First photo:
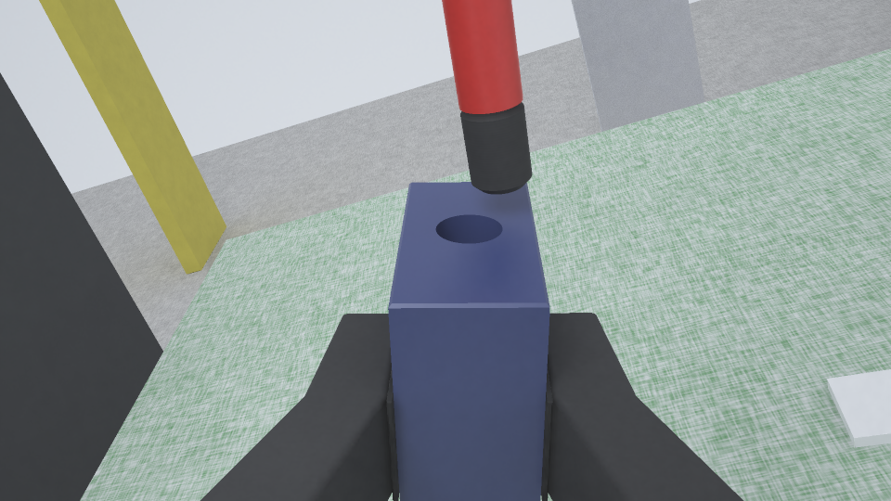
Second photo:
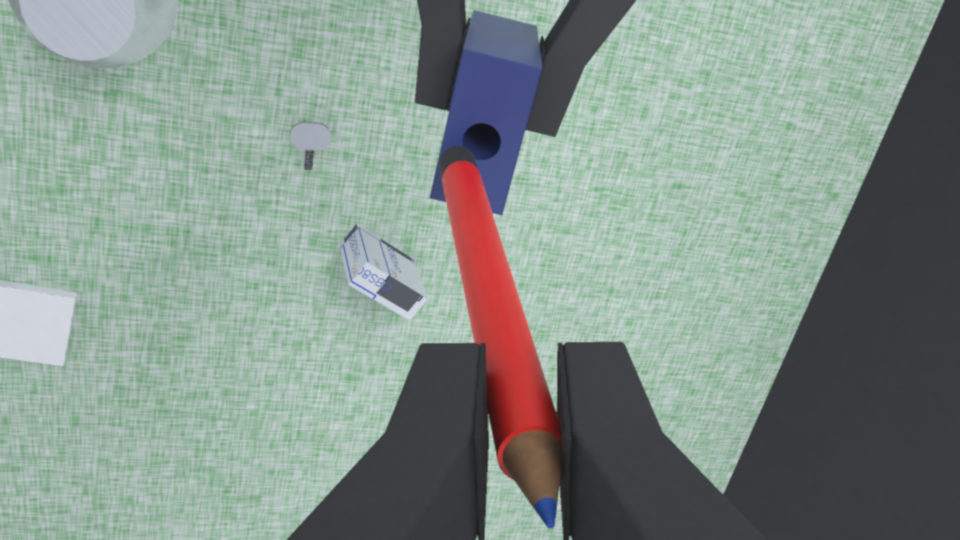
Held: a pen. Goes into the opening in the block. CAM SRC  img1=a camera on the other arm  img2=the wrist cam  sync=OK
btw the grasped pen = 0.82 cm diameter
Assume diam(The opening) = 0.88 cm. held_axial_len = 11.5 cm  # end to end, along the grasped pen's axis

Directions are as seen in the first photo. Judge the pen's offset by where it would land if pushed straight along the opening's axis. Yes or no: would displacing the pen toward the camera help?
Yes

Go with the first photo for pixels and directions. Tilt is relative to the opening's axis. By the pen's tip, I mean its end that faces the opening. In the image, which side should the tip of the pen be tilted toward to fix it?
Left

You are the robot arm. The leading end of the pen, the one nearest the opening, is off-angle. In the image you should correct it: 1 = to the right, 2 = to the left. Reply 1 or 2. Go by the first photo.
2

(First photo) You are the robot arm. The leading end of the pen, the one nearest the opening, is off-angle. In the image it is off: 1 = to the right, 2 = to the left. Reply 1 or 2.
1

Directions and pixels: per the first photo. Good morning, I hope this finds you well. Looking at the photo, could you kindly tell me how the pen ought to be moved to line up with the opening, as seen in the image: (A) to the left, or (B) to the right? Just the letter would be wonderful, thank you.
A

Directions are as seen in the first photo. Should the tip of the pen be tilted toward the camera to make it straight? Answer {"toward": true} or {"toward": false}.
{"toward": true}

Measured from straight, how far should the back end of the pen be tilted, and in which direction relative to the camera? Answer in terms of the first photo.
2°, away from the camera

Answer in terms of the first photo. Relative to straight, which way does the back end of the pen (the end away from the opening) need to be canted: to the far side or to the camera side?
Far side
